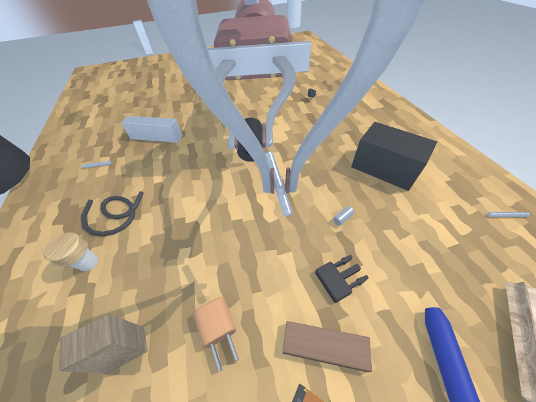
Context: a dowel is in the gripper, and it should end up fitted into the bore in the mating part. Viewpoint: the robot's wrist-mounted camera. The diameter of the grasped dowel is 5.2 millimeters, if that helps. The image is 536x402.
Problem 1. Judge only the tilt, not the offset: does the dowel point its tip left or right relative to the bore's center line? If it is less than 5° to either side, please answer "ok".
Left
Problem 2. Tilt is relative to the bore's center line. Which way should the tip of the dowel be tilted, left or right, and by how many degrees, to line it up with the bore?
Right, 16.7 degrees
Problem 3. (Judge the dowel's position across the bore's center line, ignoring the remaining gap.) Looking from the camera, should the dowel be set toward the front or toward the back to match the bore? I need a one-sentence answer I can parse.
It should be set toward the back.
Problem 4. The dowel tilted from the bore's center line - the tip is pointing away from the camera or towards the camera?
Towards
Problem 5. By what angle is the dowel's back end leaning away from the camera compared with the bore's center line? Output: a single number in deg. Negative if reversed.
23.0
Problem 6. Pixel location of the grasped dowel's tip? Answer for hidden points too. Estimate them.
x=268, y=153
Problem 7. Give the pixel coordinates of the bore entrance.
x=250, y=152
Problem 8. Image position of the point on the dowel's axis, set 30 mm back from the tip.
x=284, y=201
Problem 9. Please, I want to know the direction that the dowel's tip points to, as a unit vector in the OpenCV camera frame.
[-0.29, -0.93, 0.21]
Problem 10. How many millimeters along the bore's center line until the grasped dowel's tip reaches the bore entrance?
1.7 mm
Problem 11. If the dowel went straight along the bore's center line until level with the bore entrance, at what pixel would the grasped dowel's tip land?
x=268, y=151
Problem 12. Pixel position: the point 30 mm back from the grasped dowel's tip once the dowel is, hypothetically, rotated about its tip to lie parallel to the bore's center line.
x=269, y=193
